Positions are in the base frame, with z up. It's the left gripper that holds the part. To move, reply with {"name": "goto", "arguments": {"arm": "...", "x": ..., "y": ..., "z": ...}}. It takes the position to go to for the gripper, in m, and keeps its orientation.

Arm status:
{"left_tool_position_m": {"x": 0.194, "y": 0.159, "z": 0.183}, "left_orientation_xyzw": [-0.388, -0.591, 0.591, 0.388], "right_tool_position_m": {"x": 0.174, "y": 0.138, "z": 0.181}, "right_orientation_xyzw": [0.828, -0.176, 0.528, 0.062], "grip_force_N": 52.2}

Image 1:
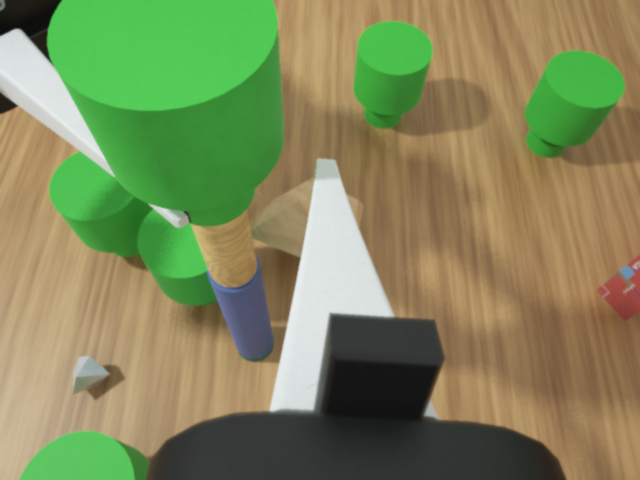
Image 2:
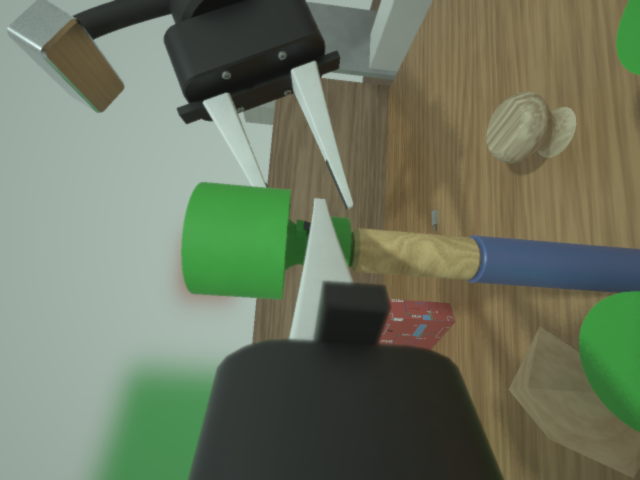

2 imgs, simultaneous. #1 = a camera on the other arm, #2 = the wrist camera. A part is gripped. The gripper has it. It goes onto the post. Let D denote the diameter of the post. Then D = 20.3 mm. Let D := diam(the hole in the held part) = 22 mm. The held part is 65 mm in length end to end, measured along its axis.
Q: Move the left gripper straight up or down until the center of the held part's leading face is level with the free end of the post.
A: {"name": "goto", "arguments": {"arm": "left", "x": 0.194, "y": 0.159, "z": 0.180}}
